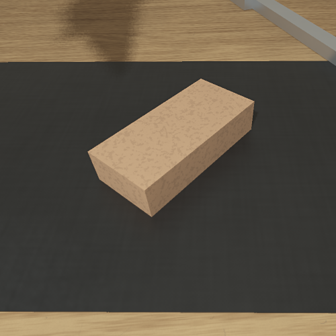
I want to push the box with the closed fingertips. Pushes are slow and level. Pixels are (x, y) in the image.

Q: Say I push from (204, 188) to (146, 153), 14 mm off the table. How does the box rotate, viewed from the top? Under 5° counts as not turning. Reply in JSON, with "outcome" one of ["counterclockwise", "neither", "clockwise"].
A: {"outcome": "clockwise"}
